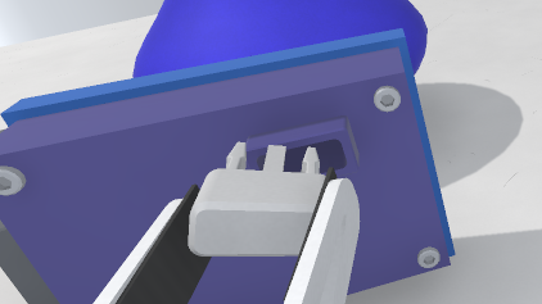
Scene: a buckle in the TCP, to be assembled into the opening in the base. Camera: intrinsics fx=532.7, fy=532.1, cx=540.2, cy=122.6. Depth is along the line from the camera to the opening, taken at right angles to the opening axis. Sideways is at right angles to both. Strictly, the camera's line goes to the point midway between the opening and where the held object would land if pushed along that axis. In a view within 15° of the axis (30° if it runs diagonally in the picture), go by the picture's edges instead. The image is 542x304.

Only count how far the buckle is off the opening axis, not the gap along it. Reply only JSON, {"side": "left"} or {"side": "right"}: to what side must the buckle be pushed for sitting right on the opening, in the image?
{"side": "right"}

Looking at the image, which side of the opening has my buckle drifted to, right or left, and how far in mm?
Left, 5.5 mm

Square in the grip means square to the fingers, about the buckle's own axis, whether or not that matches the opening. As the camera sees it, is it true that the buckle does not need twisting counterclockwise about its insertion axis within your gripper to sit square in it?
No

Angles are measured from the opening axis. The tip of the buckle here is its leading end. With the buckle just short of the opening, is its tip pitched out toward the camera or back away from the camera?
Back away from the camera

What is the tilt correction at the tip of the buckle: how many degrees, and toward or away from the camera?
7° toward the camera

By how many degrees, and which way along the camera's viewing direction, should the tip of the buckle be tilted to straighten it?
7° toward the camera

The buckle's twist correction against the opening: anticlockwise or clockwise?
The twist correction is anticlockwise.

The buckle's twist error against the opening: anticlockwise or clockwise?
The twist error is clockwise.

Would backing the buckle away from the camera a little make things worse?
No

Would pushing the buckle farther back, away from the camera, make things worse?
No

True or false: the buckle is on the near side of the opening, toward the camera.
True

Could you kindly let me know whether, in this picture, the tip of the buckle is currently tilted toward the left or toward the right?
The tip is tilted toward the left.

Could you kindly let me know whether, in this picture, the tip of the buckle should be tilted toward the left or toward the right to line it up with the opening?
The tip should be tilted toward the right.

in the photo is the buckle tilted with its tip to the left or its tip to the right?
left
